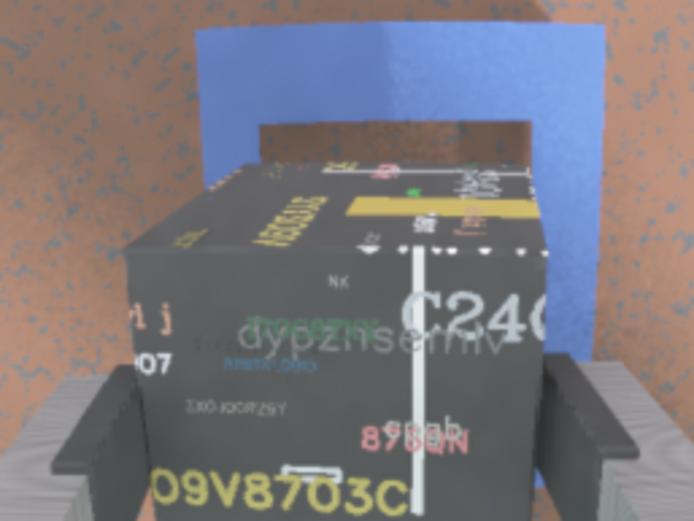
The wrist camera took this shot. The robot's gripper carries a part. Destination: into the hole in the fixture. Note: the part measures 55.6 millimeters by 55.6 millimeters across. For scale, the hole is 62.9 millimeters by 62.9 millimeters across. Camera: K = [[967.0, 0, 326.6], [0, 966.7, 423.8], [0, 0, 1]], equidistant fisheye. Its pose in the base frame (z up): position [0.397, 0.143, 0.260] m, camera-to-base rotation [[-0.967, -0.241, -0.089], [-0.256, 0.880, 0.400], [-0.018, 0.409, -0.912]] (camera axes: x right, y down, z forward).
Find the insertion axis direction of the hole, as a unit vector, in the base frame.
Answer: [0.00, 0.00, -1.00]
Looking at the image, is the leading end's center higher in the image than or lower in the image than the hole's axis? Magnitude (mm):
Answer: lower, 1 mm
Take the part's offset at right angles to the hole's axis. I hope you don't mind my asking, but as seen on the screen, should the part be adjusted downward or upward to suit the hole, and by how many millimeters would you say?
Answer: Upward, 1 mm
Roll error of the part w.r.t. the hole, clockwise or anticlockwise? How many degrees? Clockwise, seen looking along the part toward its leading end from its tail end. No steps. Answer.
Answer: 0°
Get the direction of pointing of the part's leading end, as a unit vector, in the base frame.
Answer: [-0.14, -0.05, -0.99]
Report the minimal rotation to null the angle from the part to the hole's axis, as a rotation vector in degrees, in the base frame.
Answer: [3, -8, 0]
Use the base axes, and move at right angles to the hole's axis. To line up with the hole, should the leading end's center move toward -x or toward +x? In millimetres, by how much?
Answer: -x, 4 mm
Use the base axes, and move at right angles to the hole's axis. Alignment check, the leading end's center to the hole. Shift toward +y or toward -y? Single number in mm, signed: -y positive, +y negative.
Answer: +2
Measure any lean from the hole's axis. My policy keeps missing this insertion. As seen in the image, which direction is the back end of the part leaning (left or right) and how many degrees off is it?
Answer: Left, 8 degrees
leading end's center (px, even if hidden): [386, 297]
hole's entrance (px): [398, 253]
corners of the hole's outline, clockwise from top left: [258, 124], [533, 120], [526, 375], [271, 381]
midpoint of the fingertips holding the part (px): [343, 411]
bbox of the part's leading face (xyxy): [249, 166, 523, 423]
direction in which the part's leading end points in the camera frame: [0.16, -0.41, 0.90]
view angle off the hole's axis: 14°
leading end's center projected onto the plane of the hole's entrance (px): [381, 257]
